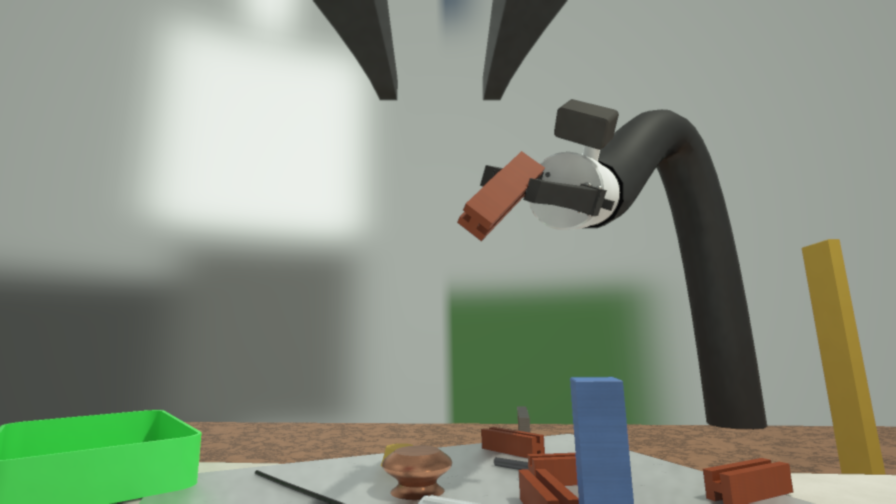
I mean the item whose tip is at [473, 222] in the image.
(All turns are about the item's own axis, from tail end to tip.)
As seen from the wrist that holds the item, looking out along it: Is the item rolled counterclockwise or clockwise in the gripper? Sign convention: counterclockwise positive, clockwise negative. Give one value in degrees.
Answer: 24
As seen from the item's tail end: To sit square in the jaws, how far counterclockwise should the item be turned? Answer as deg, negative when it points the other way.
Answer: -24
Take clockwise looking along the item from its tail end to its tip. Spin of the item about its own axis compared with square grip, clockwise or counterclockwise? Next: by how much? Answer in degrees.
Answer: 24 deg counterclockwise
